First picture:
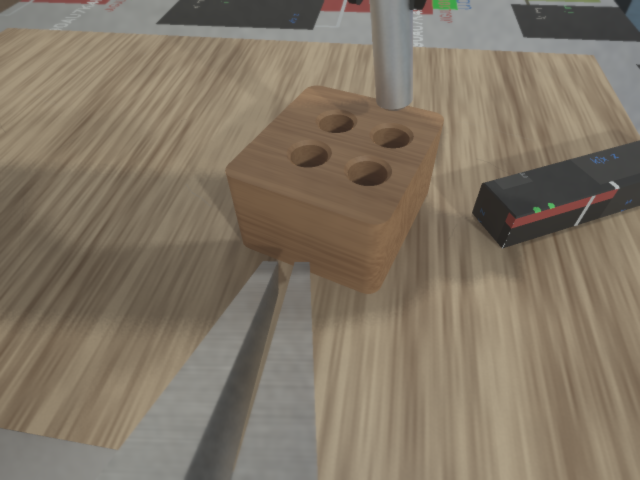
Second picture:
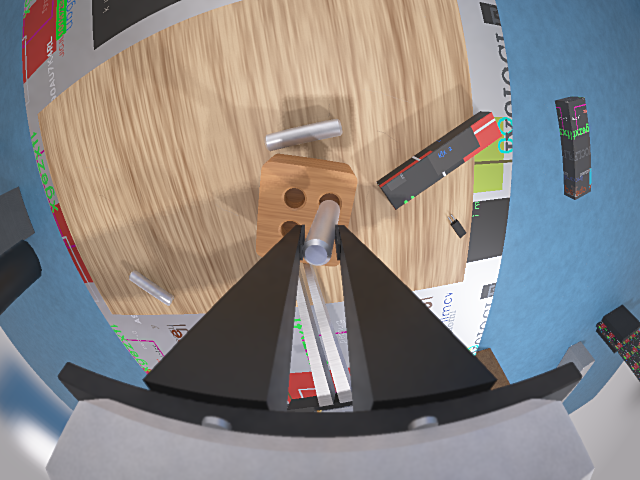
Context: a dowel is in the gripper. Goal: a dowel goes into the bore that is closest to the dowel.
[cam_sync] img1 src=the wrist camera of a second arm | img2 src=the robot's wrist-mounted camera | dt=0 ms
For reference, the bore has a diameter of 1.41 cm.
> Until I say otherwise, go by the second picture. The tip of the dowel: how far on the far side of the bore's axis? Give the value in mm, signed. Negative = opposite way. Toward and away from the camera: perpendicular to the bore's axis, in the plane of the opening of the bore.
-1

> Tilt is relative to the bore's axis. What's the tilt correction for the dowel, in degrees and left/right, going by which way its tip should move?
8° left

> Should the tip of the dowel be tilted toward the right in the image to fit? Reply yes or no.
no
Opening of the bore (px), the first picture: [391, 135]
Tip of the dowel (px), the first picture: [394, 104]
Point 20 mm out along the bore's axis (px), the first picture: [397, 86]
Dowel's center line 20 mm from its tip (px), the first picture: [392, 48]
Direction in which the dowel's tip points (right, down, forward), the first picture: [0.16, 0.68, 0.71]
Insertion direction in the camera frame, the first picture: [0.03, 0.66, 0.75]
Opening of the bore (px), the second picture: [329, 204]
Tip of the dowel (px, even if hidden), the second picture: [329, 209]
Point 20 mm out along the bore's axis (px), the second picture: [330, 214]
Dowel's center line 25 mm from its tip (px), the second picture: [324, 225]
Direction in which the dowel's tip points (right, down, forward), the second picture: [0.13, -0.45, 0.88]
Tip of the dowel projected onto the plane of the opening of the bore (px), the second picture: [328, 202]
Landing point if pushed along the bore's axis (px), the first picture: [391, 133]

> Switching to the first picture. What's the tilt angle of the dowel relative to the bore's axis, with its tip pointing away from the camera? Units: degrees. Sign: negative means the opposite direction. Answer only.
-1
